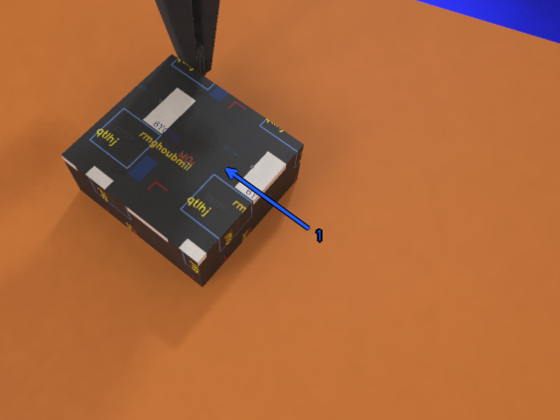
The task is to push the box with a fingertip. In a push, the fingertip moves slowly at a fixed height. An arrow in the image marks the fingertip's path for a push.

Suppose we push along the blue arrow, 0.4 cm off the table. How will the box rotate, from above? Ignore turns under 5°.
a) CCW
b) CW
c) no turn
a
